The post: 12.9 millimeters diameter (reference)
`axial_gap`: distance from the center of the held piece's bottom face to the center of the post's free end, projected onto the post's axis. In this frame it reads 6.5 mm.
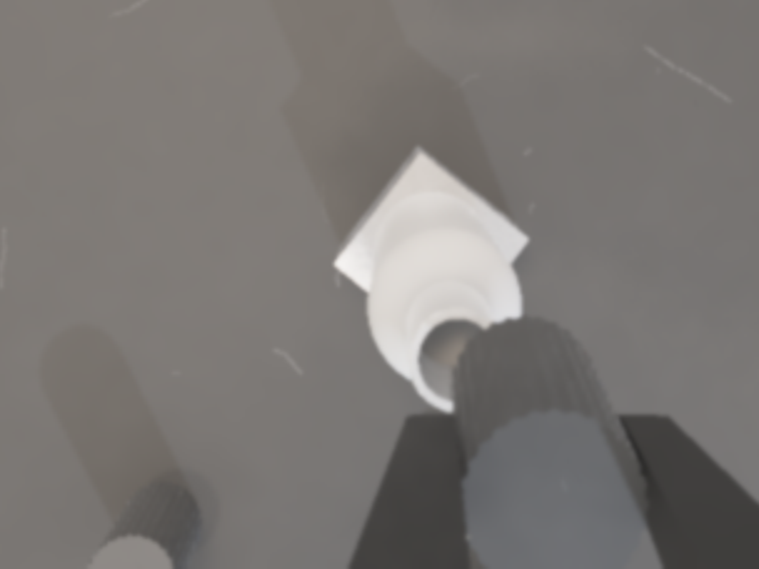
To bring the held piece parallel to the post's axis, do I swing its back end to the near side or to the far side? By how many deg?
Near side, 6°

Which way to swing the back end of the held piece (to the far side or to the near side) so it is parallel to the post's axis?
Near side

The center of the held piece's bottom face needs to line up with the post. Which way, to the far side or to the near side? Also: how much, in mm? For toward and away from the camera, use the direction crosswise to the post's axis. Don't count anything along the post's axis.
Near side, 4 mm

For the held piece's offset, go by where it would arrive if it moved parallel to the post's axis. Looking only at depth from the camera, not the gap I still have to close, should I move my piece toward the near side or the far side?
Toward the near side.

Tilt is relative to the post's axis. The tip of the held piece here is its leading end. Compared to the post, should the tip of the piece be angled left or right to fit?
Left.

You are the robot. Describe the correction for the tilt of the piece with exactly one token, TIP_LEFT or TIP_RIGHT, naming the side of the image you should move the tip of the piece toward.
TIP_LEFT
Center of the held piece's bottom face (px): [523, 388]
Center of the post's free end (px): [457, 359]
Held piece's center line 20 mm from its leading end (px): [550, 488]
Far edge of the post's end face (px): [473, 409]
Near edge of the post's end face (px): [441, 311]
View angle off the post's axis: 18°
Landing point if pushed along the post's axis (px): [515, 370]
